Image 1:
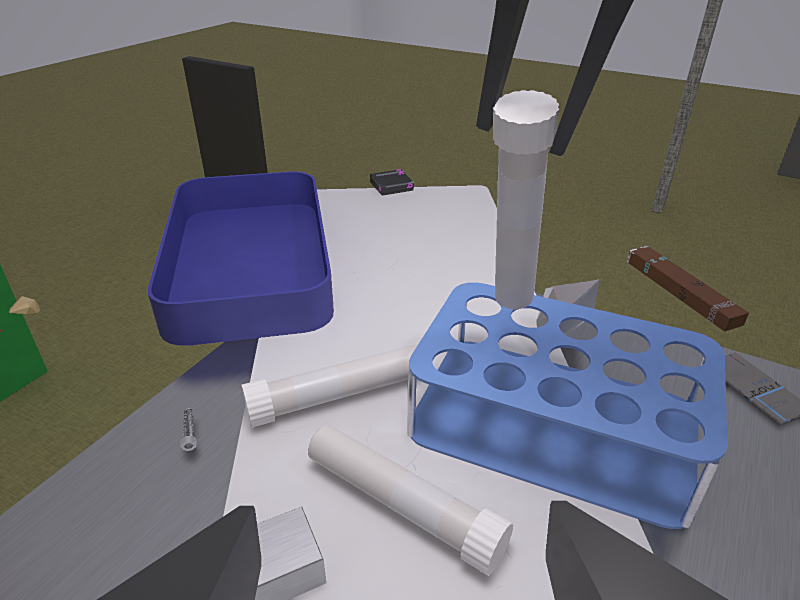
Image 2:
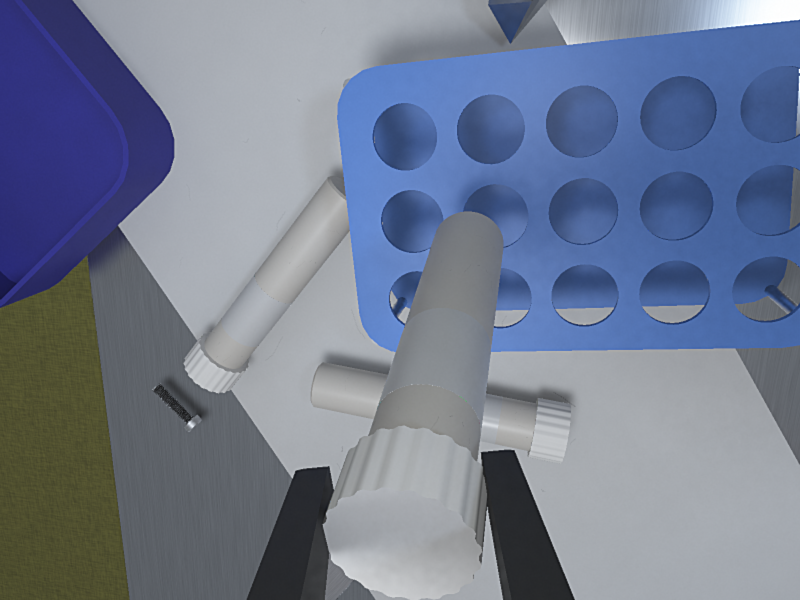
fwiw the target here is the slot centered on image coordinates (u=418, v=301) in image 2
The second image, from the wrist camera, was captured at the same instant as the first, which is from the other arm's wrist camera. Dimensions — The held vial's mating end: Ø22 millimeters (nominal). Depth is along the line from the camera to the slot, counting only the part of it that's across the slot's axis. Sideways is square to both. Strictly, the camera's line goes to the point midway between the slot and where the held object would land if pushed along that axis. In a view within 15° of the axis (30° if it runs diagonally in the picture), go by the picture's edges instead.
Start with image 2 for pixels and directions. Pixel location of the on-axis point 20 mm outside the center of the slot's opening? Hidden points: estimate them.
x=409, y=317
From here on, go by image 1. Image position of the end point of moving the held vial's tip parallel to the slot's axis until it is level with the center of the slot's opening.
x=507, y=343
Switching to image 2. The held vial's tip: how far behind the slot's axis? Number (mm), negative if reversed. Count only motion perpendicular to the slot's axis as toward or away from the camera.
-37.9
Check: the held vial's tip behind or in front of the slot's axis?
In front
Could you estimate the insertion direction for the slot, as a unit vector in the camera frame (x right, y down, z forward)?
[0.20, -0.29, 0.94]
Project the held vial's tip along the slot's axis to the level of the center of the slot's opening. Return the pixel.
x=478, y=222
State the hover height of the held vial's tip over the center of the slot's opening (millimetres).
34.9
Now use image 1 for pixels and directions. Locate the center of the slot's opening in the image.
x=452, y=361
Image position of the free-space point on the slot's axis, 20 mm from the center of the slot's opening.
x=454, y=334
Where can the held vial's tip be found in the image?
x=514, y=296
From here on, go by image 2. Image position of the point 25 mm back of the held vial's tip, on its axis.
x=460, y=280
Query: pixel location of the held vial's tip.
x=468, y=242
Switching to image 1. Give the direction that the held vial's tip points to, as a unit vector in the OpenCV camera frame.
[0.10, 0.68, 0.73]
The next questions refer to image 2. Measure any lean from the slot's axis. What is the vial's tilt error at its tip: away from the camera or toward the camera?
The tip is off by 12° toward the camera.
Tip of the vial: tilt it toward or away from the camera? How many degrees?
Away, 12°
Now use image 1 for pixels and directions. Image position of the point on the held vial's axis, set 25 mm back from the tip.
x=516, y=264
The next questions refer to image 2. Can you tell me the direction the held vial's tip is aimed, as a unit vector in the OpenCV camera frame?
[0.18, -0.50, 0.84]
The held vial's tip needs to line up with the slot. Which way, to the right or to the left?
Left
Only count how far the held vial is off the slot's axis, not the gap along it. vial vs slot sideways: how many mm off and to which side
4.9 mm, right
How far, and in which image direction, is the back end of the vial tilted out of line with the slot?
7° to the right
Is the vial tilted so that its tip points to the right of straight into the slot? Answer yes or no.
no
